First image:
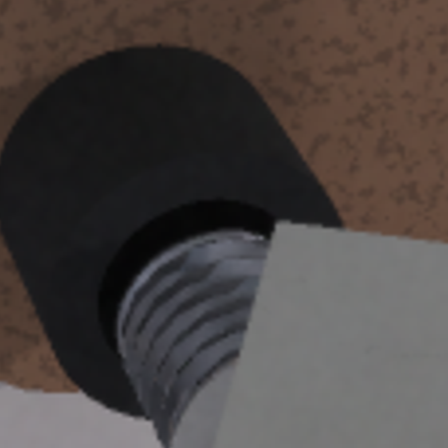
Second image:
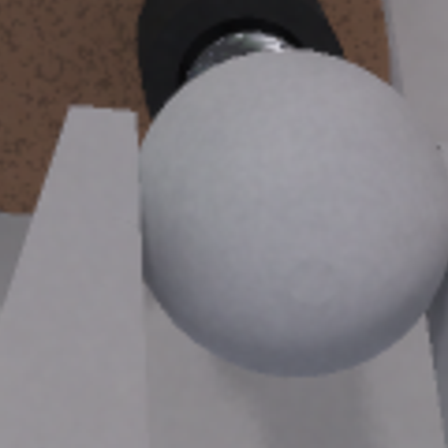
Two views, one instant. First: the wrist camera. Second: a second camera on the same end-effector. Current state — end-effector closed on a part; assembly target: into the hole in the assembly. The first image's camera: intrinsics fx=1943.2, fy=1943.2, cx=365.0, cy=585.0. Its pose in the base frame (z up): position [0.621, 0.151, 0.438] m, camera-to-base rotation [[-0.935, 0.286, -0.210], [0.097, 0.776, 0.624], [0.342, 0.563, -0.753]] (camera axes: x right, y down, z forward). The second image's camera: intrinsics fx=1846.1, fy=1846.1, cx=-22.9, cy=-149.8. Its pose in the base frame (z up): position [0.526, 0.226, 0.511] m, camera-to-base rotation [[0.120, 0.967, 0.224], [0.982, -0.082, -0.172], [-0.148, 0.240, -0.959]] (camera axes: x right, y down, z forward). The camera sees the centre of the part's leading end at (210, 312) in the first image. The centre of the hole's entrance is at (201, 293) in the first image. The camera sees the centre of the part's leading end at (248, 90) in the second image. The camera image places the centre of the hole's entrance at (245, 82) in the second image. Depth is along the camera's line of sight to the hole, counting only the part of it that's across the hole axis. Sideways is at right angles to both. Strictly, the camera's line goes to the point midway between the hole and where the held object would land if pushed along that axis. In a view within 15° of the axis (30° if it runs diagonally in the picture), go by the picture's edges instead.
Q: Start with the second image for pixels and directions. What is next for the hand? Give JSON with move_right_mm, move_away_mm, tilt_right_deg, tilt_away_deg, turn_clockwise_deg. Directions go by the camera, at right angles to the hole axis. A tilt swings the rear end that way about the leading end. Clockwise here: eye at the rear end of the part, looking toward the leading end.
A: {"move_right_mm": 0.0, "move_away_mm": -0.1, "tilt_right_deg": 0, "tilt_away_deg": 0, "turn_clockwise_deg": 0}
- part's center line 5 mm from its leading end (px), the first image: (233, 354)
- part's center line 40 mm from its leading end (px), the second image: (303, 252)
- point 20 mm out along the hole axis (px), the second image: (269, 153)
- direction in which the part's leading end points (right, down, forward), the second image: [0.03, -0.22, 0.98]
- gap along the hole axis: 2.2 mm
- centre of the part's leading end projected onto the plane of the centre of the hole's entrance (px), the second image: (246, 83)
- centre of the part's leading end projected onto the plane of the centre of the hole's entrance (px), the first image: (200, 294)
